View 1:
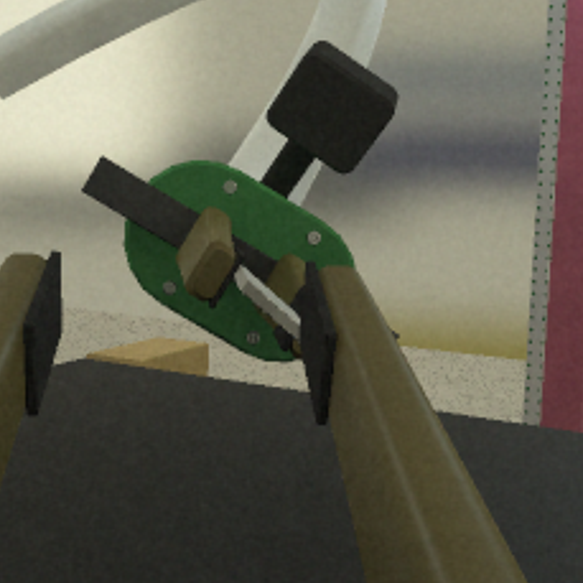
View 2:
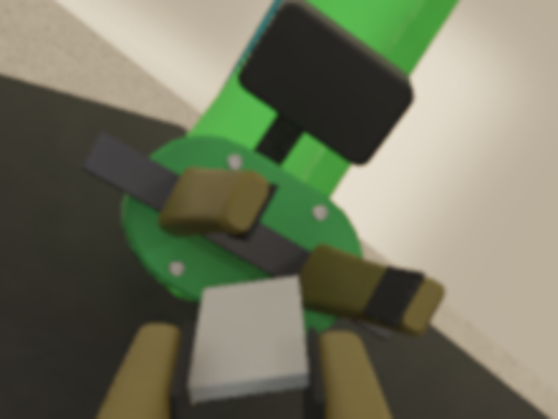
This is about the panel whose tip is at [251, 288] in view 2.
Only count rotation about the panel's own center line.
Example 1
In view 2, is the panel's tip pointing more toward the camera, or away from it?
Away
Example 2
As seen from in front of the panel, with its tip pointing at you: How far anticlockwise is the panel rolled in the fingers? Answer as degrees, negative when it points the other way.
-11
